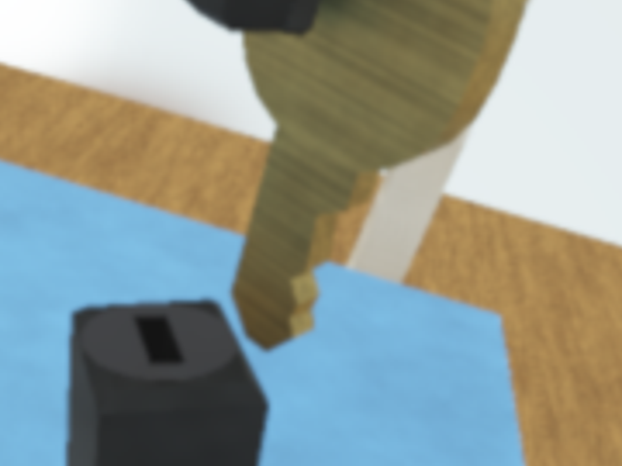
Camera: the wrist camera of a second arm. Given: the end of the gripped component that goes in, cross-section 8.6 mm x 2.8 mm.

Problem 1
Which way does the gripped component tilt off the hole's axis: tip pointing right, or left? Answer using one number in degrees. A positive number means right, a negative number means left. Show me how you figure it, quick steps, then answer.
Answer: Tip at (266, 339)
20 mm back along its center line: (332, 130)
If it were straight, that would be at (304, 113)
The difference has a component of 28.9 px right
At about 13.3 px/mm, that's 28.9 / 13.3 = 2.2 mm
Its tail end leans asin(2.2 / 20) = 6° that way, so its tip points left
=> -6

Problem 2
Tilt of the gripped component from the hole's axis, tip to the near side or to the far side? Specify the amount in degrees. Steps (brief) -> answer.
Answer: If it were straight, the gripped component would be seen about 61° from end-on
It's seen about 54° from end-on
Its tail end leans 61 - 54 = 7° to the near side, so its tip points to the far side
=> Far side, 7°

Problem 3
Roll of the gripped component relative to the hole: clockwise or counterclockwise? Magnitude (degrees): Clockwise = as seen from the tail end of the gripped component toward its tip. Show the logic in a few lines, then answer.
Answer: Across its tip, its midline runs from (256, 332) to (276, 347)
Matched to the hole, that would run from (263, 331) to (269, 348)
So it's rolled about 32° counterclockwise
=> Counterclockwise, 32°

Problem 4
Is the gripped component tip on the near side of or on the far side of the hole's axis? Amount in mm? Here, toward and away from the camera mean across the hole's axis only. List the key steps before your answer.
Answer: Tip at (266, 339), hole at (158, 339)
Gap along the axis ≈ 1.6 mm
Pushed straight in, it lands at (263, 355)
Its miss has a component of 6.7 px to the near side
Scale that way ≈ 5.45 px/mm
Offset = 6.7 / 5.45 = 1.2 mm
=> Near side, 1.2 mm
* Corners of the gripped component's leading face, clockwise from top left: (245, 337), (266, 327), (287, 342), (265, 352)
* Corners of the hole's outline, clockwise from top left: (133, 317), (166, 315), (185, 363), (150, 365)
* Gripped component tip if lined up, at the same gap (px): (160, 323)
